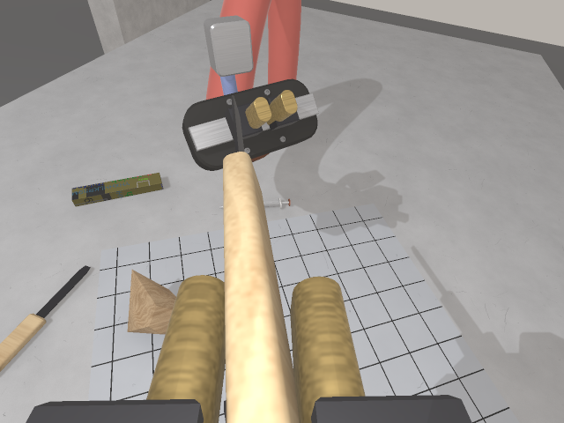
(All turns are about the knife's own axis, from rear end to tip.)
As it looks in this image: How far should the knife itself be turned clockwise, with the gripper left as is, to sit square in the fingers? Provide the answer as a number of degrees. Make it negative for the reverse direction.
15.9
